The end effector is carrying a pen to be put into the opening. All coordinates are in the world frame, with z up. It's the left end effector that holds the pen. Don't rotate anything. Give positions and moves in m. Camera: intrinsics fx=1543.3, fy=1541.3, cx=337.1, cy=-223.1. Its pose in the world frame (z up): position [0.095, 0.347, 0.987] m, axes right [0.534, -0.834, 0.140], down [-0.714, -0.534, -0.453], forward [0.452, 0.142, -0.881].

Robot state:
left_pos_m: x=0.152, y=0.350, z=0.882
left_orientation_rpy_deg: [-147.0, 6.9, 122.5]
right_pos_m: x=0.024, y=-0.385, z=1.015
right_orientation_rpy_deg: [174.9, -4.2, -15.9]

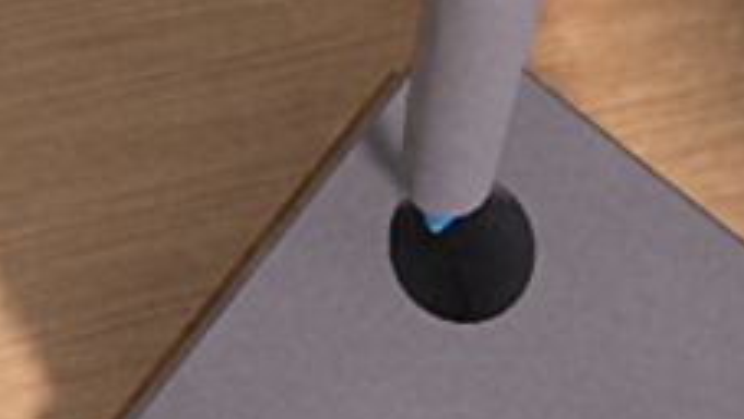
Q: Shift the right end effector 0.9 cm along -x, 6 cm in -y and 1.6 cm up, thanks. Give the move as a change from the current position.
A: x=-0.009, y=-0.060, z=0.016

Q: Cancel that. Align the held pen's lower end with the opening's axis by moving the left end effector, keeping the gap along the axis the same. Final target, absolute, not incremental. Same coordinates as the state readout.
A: x=0.152, y=0.346, z=0.882
